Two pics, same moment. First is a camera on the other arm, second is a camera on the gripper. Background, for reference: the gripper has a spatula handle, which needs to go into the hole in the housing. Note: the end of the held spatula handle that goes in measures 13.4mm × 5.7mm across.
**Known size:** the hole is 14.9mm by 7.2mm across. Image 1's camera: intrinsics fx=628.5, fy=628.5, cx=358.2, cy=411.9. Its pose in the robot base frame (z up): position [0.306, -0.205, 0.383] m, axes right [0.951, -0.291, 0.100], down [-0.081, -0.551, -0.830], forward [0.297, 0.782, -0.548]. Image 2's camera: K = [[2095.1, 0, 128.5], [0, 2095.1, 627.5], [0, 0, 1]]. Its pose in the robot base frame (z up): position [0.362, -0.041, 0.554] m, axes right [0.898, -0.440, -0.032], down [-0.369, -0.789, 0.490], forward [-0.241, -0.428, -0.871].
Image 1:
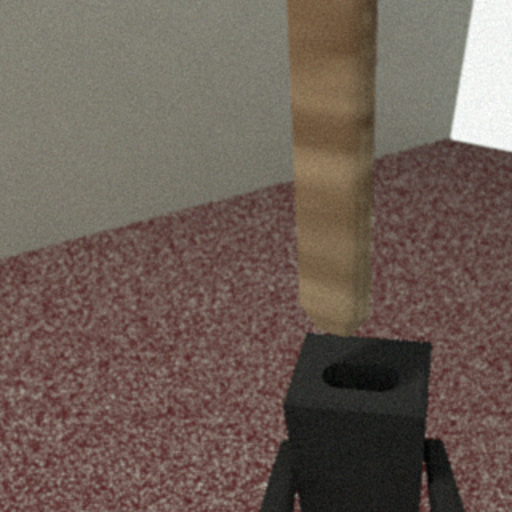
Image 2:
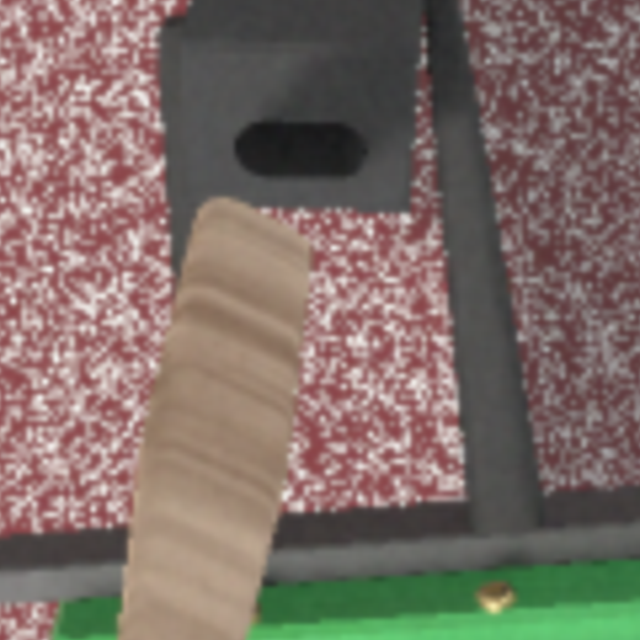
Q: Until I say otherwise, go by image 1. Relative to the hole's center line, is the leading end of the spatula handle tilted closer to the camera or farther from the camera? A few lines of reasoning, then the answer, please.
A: If it were straight, the spatula handle would be seen about 51° from end-on
It's seen about 63° from end-on
Its back end leans 63 - 51 = 12° farther from the camera, so its leading end points closer to the camera
Answer: Closer
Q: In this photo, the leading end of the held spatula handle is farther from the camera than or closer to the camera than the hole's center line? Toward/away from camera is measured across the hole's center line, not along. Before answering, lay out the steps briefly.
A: Image 1: leading end at (334, 328), hole at (360, 376)
Image 2: leading end at (256, 226), hole at (300, 150)
Let g be the gap along the axis, d the offset away from image 1's camera, and s the offset to the right in image 1
s ≈ -4.2 mm
In image 1 it looks 8.5 mm out along the axis: 0.73 g + 0.68 d + 0.02 s = 8.5
In image 2 it looks 8.4 mm out along the axis: 0.51 g - 0.83 d - 0.24 s = 8.4
Solving: g = 12.8 mm, d = -1.1 mm
Answer: Closer
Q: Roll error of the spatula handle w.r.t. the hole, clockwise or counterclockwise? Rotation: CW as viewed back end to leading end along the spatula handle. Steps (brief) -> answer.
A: Across its leading end, its midline runs from (316, 322) to (353, 334)
Matched to the hole, that would run from (312, 326) to (357, 330)
So it's rolled about 26° clockwise
Answer: Clockwise
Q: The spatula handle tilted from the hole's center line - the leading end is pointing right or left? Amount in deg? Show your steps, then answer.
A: Leading end at (334, 328)
30 mm back along its center line: (332, 143)
If it were straight, that would be at (322, 158)
The difference has a component of 10.3 px right
At about 7.01 px/mm, that's 10.3 / 7.01 = 1.5 mm
Its back end leans asin(1.5 / 30) = 3° that way, so its leading end points left
Answer: Left, 3°
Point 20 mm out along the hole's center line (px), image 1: (357, 289)
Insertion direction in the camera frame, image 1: [0.03, 0.69, 0.72]
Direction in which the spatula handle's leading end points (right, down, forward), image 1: [-0.01, 0.83, 0.56]
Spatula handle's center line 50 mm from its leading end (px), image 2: (220, 424)
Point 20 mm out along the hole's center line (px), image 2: (288, 249)
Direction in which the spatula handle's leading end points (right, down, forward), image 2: [0.12, -0.51, 0.85]
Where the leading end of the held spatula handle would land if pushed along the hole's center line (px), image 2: (264, 164)
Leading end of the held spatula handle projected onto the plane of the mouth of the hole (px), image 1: (338, 382)
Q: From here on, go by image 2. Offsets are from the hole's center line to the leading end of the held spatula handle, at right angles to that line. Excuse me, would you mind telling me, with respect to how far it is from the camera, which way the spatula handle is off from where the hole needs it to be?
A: Too far from the camera
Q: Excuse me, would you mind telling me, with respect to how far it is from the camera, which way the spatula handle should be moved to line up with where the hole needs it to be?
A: Nearer the camera
